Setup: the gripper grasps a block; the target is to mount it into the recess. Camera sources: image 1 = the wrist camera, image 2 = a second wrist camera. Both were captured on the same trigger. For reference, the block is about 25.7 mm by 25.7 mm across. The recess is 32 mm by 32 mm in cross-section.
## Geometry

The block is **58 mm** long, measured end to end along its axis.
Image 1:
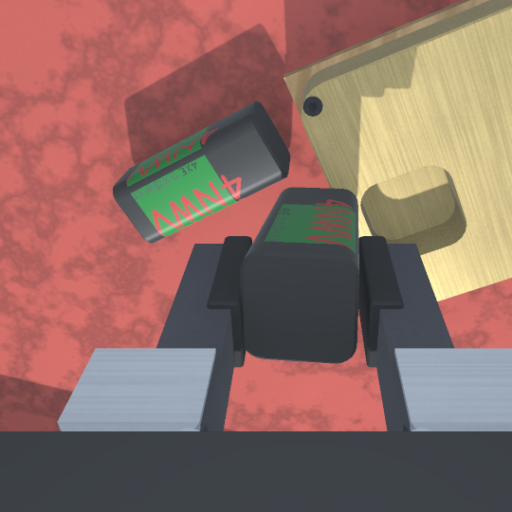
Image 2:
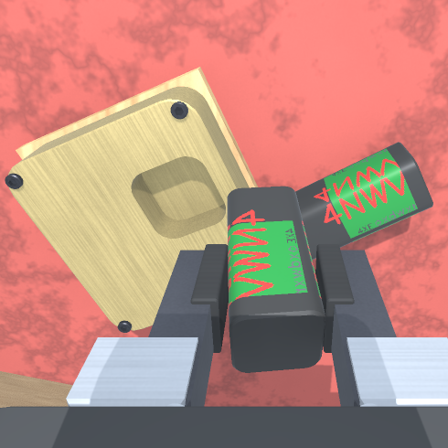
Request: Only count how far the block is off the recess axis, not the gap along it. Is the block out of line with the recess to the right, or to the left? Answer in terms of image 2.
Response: right
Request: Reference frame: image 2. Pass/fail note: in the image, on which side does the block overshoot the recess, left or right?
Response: Right
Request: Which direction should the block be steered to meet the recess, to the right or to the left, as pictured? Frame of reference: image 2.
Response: It should be steered to the left.
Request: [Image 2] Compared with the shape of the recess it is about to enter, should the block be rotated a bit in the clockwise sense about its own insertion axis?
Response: No
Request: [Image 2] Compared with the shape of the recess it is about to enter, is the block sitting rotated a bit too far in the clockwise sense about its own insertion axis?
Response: Yes
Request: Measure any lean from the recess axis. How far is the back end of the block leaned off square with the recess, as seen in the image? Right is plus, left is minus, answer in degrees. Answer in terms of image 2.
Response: 7°
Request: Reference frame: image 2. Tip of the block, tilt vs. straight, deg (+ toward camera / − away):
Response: 8°
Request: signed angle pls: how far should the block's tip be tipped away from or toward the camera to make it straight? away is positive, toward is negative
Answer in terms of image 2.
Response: +8°
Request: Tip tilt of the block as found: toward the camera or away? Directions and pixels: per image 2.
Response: As found, the tip is tilted 8° toward the camera.
